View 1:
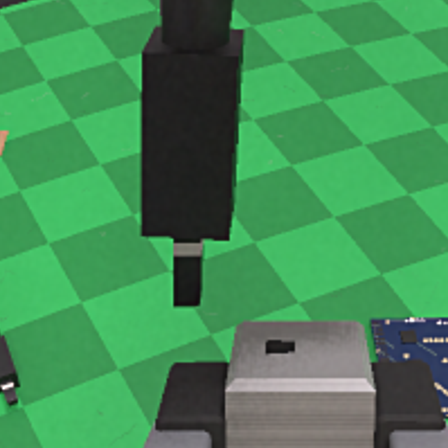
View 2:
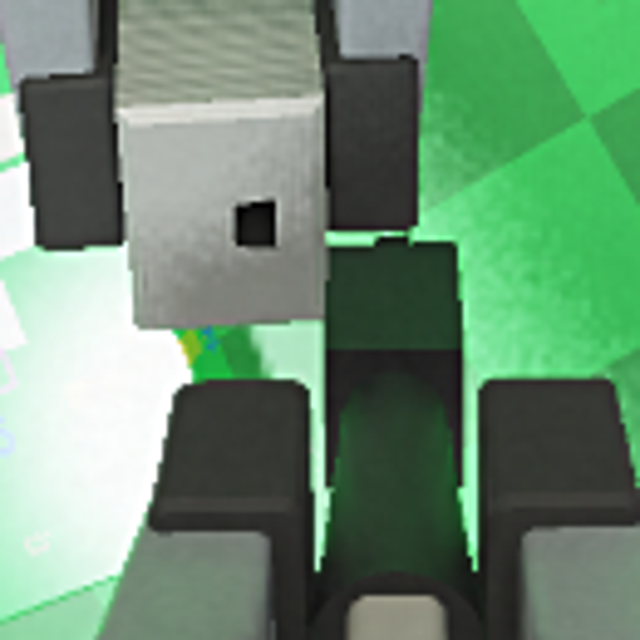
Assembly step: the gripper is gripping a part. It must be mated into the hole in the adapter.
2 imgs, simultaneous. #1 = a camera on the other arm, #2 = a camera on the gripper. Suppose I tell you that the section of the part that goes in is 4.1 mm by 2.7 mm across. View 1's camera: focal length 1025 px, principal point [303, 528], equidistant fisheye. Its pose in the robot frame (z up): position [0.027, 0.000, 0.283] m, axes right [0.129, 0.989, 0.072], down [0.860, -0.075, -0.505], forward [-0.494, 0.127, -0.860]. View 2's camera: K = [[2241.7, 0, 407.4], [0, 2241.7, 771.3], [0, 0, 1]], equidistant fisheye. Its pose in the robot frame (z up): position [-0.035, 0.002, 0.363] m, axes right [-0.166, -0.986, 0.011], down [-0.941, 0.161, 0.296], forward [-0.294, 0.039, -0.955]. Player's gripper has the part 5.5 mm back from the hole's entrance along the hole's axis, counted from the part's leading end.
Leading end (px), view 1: [187, 298]
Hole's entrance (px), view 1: [280, 346]
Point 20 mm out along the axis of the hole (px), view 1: [278, 158]
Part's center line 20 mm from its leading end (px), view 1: [192, 117]
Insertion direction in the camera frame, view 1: [0.00, 0.86, 0.50]
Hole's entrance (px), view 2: [255, 225]
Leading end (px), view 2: [392, 258]
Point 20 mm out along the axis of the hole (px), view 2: [266, 389]
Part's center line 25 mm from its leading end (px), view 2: [394, 401]
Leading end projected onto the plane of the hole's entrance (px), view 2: [386, 216]
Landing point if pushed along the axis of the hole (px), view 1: [190, 348]
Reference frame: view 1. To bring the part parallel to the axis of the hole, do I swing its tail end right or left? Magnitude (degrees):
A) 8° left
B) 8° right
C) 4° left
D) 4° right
C
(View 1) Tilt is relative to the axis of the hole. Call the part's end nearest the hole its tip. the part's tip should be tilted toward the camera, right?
yes
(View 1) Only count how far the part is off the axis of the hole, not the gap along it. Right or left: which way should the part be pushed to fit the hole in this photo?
It should be pushed to the right.
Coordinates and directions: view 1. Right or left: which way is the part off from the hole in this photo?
It's off to the left.
